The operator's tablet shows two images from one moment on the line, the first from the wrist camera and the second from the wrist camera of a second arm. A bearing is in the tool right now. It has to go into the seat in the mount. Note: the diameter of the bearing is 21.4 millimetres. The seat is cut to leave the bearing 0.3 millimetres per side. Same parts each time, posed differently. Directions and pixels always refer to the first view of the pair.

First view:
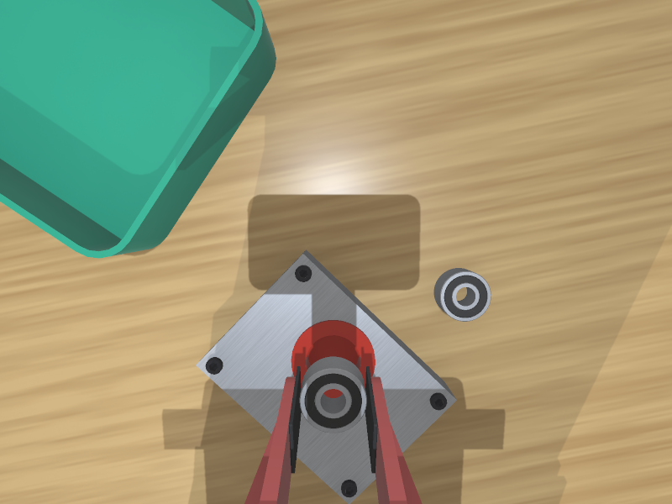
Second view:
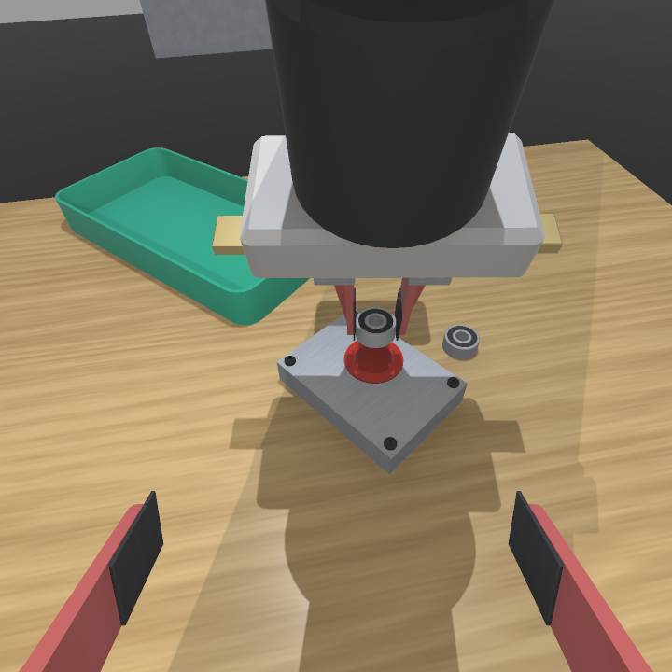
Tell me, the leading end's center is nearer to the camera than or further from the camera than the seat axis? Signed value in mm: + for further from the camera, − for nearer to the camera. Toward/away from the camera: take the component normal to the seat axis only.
0

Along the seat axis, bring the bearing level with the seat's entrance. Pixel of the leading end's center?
[333, 362]

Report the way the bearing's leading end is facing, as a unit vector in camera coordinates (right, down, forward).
[0.00, -0.08, 1.00]

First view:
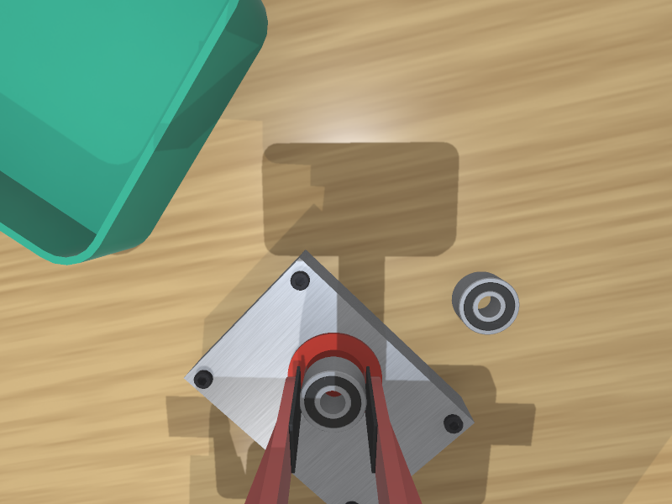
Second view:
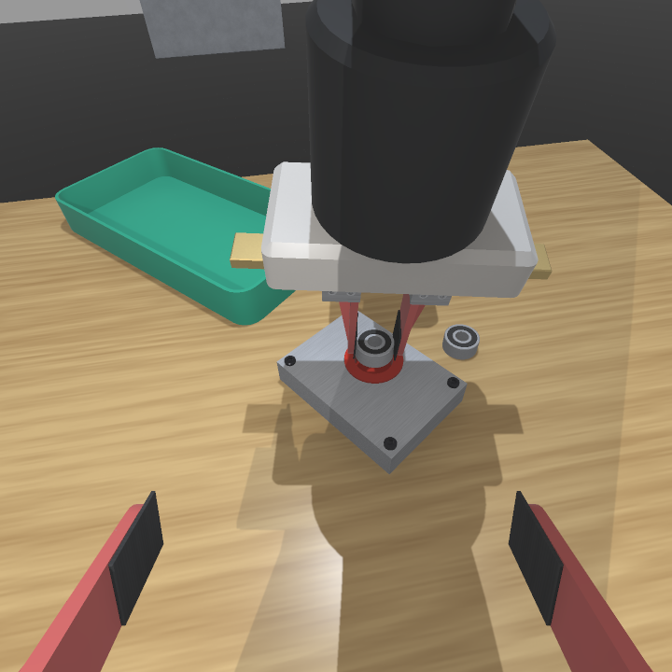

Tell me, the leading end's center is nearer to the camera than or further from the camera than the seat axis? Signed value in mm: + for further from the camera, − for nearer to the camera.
0

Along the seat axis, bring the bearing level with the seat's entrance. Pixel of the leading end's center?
[334, 378]

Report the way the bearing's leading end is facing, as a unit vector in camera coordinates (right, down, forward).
[0.05, -0.16, 0.99]
